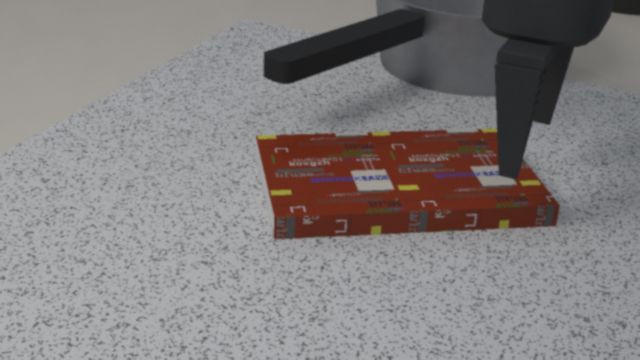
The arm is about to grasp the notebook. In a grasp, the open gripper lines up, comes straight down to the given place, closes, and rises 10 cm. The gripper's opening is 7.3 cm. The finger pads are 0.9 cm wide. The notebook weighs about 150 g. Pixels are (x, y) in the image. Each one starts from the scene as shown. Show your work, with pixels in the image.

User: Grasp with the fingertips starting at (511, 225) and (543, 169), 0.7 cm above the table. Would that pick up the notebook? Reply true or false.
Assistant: Way in: clear.
The fingers overlap it by 0.6 cm from their tips.
They meet a corner or a slope.
That's too steep for friction to hold.
Answer: false

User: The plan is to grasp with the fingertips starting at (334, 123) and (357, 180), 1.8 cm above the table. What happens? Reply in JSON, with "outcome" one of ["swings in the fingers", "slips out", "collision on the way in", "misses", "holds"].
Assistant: Way in: clear.
Between the pads: nothing. They close 0.5 cm short of it.
Answer: {"outcome": "misses"}
